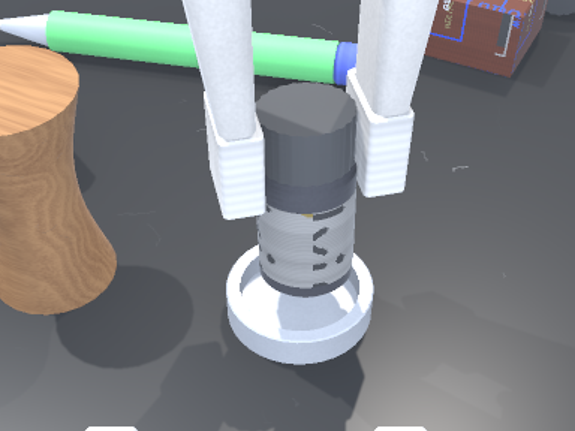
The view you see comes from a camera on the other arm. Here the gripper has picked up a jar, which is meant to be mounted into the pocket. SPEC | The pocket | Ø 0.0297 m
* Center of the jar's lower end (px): (305, 271)
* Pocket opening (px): (299, 285)
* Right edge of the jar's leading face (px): (343, 271)
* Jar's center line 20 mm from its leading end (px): (305, 205)
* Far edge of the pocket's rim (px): (300, 243)
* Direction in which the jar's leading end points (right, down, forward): [0.04, 0.68, 0.73]
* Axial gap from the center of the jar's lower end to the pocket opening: 3.3 mm
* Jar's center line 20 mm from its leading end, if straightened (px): (307, 209)
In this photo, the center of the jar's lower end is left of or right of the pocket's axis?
Right
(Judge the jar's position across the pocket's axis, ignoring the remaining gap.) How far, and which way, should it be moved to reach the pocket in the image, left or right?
1.5 mm left
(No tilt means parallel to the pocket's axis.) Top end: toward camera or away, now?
away
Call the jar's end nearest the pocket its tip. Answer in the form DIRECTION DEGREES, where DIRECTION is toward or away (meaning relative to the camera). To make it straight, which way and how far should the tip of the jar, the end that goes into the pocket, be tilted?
away 5
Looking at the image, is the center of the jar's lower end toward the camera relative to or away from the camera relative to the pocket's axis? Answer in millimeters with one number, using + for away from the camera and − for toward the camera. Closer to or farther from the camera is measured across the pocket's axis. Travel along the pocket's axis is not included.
1.4
